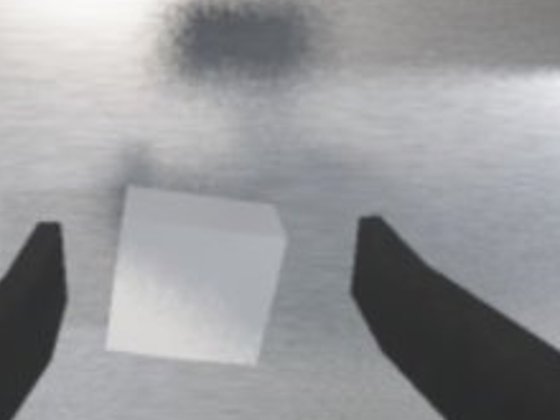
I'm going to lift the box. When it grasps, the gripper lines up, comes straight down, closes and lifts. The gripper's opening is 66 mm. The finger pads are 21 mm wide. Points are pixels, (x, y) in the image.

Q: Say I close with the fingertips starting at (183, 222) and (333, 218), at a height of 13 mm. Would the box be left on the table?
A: Yes.
